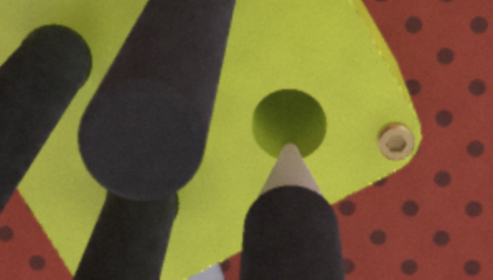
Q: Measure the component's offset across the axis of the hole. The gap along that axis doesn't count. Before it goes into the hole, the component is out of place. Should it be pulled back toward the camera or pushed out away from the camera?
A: Pushed out
